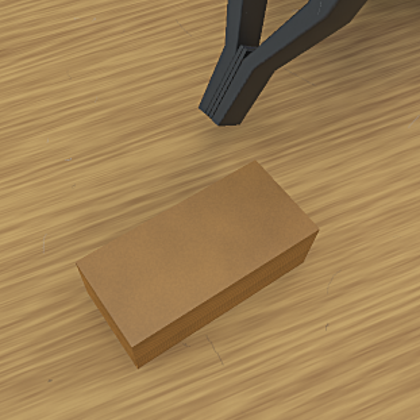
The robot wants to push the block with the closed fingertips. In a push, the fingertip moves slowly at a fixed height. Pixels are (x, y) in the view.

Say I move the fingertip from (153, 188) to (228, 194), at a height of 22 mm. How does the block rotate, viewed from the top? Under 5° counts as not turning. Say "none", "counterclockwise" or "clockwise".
clockwise
